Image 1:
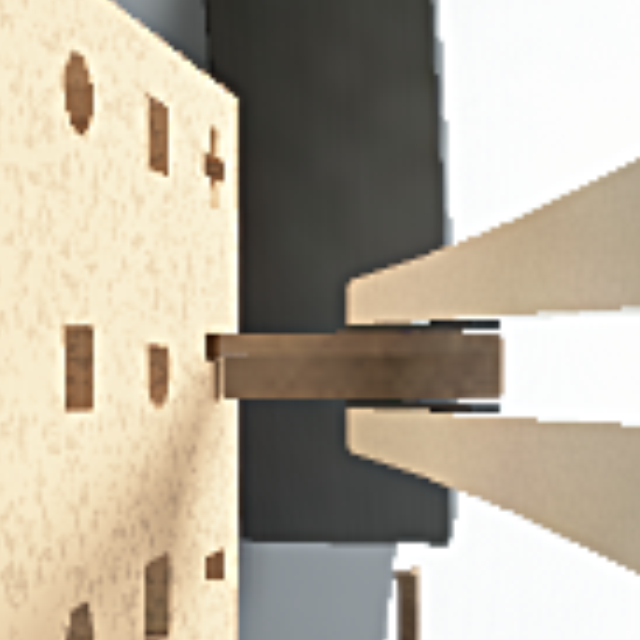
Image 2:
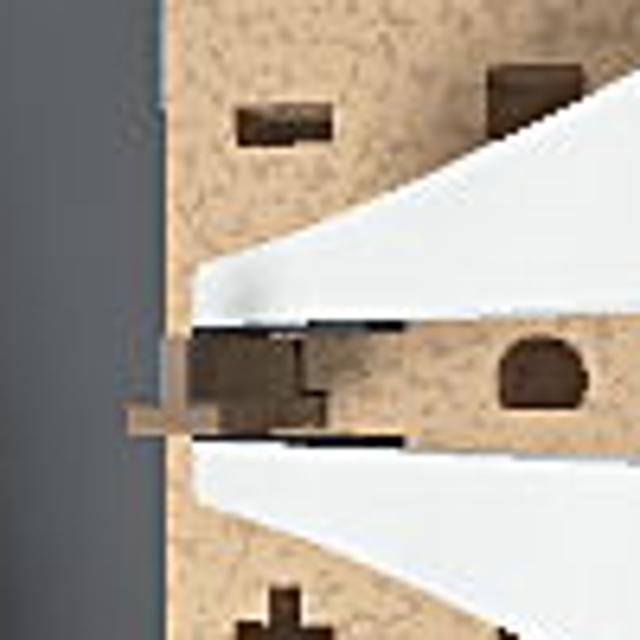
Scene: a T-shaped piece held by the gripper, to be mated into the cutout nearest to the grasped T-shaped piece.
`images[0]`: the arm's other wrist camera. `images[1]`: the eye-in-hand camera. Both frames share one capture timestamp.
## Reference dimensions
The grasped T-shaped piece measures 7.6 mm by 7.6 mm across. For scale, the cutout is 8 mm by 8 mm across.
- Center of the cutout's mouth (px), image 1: [215, 368]
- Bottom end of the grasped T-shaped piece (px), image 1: [224, 367]
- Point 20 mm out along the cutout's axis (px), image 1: [386, 367]
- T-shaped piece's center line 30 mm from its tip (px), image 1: [483, 365]
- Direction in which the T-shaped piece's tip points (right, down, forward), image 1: [-0.94, 0.00, 0.34]
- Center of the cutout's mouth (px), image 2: [286, 381]
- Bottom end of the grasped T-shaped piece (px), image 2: [283, 383]
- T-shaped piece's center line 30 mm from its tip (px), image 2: [183, 384]
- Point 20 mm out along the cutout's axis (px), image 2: [224, 382]
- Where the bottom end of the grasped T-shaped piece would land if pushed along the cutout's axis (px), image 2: [286, 383]
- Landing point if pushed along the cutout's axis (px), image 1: [215, 367]
